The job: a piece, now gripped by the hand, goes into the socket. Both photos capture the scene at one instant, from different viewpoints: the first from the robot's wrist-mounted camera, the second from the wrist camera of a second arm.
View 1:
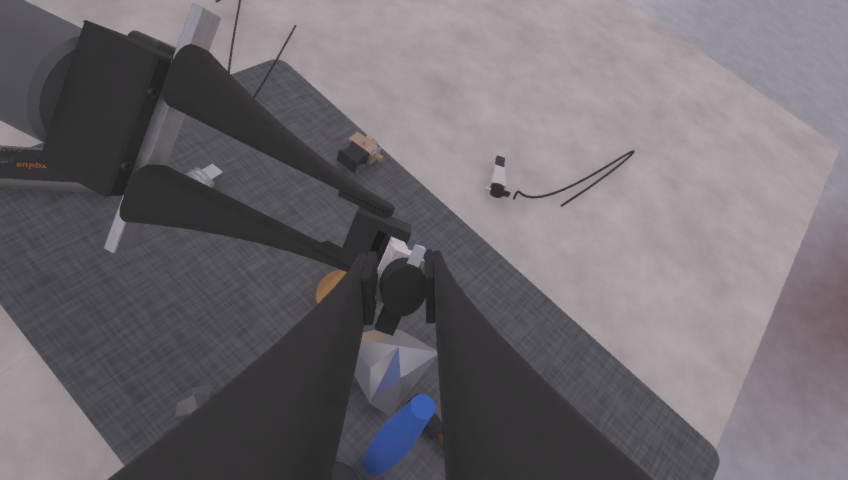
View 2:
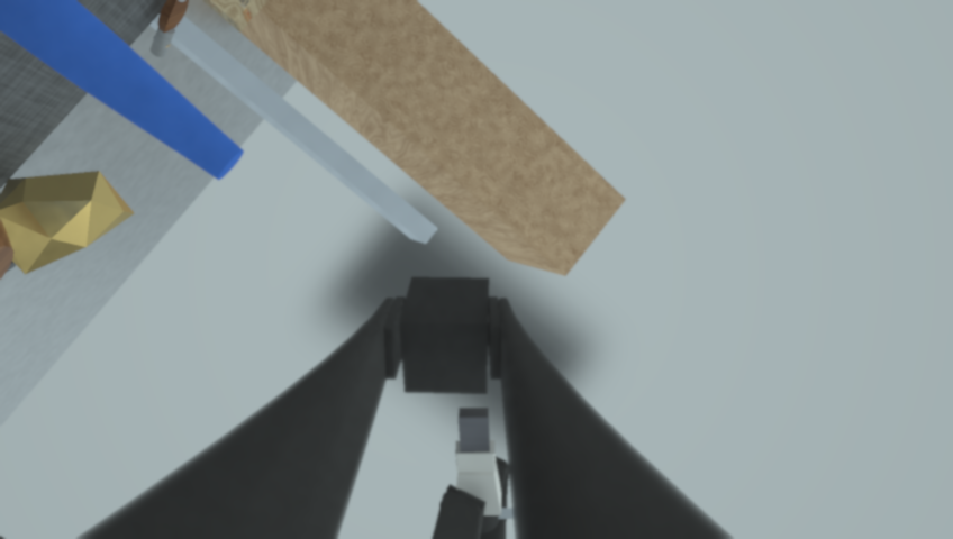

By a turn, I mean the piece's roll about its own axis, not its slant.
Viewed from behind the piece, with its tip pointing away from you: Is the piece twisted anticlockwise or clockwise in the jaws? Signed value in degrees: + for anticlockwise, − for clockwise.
-25
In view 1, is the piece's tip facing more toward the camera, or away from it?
away
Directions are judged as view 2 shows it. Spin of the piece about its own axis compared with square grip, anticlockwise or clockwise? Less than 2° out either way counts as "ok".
anticlockwise
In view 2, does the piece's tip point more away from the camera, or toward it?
toward
